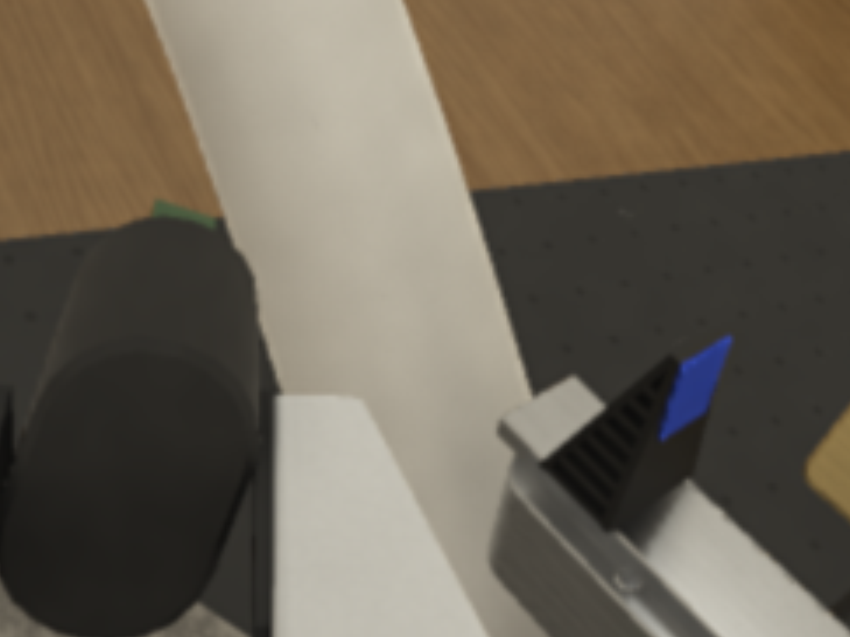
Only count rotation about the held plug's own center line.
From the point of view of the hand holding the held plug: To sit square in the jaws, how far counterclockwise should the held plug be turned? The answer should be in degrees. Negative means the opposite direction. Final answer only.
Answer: 18
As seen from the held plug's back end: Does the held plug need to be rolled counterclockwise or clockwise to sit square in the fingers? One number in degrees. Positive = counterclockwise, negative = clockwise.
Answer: 18
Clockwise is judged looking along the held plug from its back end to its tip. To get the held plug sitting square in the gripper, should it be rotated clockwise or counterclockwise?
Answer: counterclockwise
